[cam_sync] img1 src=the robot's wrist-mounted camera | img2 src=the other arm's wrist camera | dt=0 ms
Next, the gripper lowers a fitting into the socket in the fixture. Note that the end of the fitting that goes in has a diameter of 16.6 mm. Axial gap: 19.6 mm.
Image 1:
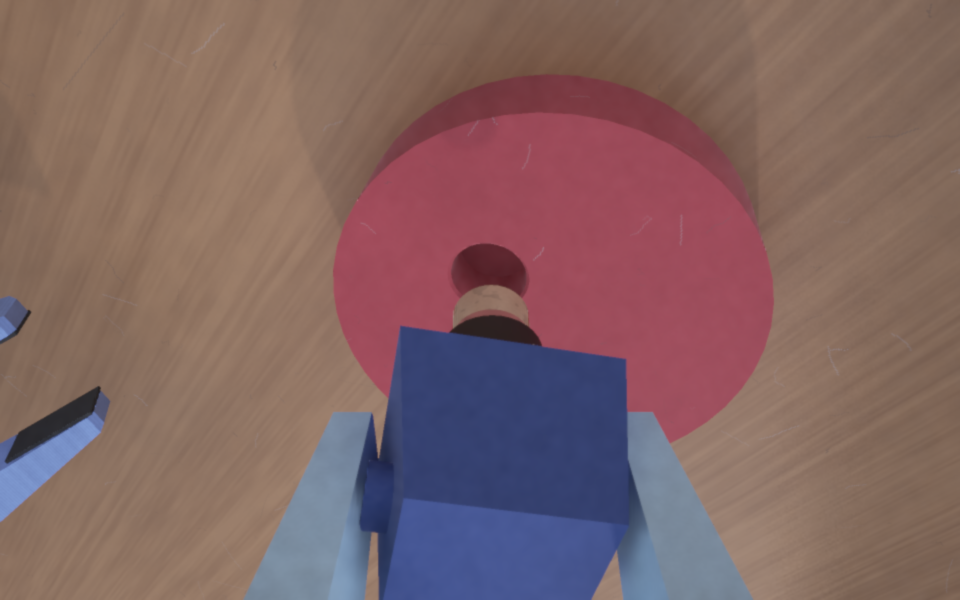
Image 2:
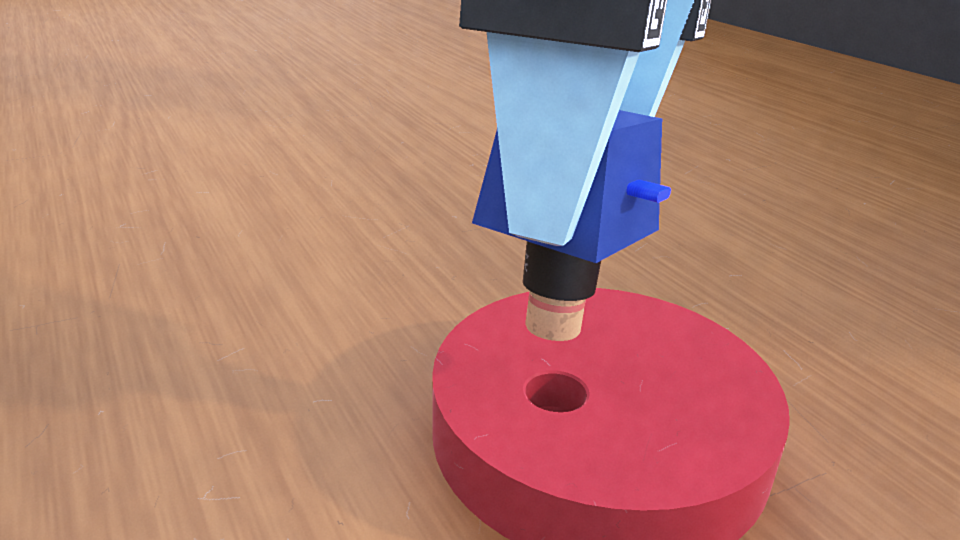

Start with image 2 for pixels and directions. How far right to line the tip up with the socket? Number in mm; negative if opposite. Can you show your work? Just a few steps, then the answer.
Tip at x=552, y=328, socket at x=556, y=390
Gap along the axis ≈ 19.6 mm
Pushed straight in, it lands at x=547, y=380
Its miss has a component of 9.6 px left
Scale that way ≈ 3.25 px/mm
Offset = 9.6 / 3.25 = 3.0 mm
So: +3.0
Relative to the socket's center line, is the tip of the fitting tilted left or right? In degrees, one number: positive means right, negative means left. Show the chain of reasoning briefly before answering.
Tip at x=552, y=328
20 mm back along its center line: x=561, y=266
If it were straight, that would be at x=558, y=270
The difference has a component of 2.9 px right
At about 3.49 px/mm, that's 2.9 / 3.49 = 0.8 mm
Its tail end leans asin(0.8 / 20) = 2° that way, so its tip points left
So: -2
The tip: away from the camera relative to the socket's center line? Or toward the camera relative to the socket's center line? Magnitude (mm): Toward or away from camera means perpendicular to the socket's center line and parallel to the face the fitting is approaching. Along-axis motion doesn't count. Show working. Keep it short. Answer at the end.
Image 2: tip at x=552, y=328, socket at x=556, y=390
Image 1: tip at x=490, y=314, socket at x=488, y=277
Let g be the gap along the axis, d the offset away from image 2's camera, and s the offset to the right in image 2
s ≈ -3.0 mm
In image 2 it looks 18.1 mm out along the axis: 0.79 g + 0.62 d + 0.01 s = 18.1
In image 1 it looks 2.4 mm across the axis (right is positive): 0.89 d + 0.46 s = 2.4
Solving: g = 19.6 mm, d = 4.2 mm
So: Away, 4.2 mm
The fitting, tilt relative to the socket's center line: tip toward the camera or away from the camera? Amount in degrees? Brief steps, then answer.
If it were straight, the fitting would be seen about 56° from end-on
It's seen about 64° from end-on
Its tail end leans 64 - 56 = 8° away from the camera, so its tip points toward the camera
So: Toward, 8°
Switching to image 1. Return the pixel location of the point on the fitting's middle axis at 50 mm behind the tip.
x=494, y=498
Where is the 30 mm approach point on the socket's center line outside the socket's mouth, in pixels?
x=469, y=357
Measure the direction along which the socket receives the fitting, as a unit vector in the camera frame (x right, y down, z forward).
[0.14, -0.59, 0.79]
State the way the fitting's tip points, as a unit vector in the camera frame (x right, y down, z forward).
[0.00, -0.60, 0.80]
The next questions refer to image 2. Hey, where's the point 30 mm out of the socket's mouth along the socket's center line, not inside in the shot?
x=564, y=307
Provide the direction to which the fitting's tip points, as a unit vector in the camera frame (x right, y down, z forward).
[-0.09, 0.92, 0.37]
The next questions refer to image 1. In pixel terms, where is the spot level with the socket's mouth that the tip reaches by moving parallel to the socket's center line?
x=501, y=264
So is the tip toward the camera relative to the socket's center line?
Yes
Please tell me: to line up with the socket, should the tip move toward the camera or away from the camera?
Away
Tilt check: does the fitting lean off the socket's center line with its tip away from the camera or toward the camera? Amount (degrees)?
Away, 1°
